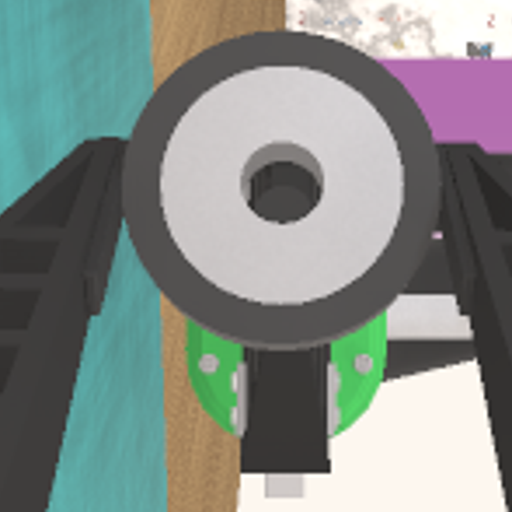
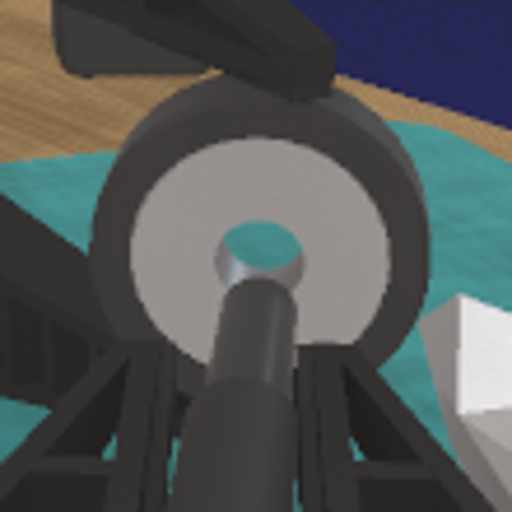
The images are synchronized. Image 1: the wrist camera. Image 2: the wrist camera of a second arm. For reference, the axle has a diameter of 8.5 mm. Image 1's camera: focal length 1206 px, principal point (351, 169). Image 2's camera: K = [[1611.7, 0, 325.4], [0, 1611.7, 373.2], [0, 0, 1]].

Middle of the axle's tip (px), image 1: (283, 214)
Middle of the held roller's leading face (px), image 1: (283, 199)
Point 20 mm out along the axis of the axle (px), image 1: (283, 183)
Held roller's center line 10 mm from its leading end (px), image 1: (282, 182)
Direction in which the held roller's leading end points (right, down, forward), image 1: [-0.05, 0.23, 0.97]
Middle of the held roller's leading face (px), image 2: (259, 262)
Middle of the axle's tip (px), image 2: (259, 312)
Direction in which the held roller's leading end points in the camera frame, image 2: [-0.02, 0.45, -0.89]
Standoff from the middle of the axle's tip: 0.0137 m
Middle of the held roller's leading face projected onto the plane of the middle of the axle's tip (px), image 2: (252, 312)
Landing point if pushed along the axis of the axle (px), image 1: (283, 219)

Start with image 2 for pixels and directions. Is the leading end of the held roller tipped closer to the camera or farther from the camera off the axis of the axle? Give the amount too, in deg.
0°
